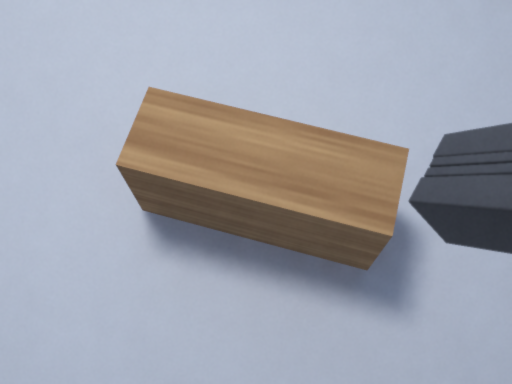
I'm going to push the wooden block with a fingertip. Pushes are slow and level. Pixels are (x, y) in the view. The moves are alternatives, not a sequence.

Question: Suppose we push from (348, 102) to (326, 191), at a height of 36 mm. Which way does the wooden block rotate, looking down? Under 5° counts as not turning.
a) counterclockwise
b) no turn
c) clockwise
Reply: c

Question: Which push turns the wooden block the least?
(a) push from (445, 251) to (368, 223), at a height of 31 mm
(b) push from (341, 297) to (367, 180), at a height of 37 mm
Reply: (a)

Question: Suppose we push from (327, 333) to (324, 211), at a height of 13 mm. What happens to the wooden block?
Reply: It slides, and turns counterclockwise by about 25° (seen from above).

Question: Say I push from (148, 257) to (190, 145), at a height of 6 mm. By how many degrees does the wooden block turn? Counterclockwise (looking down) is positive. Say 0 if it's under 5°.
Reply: -19

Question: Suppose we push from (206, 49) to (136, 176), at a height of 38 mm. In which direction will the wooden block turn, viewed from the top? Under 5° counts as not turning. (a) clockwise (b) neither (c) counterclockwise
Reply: c

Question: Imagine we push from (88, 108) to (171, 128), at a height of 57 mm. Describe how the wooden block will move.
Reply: It slides along with almost no turn.

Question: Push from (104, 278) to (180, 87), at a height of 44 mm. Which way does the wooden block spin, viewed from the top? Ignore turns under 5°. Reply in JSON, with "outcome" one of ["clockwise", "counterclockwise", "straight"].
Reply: {"outcome": "clockwise"}
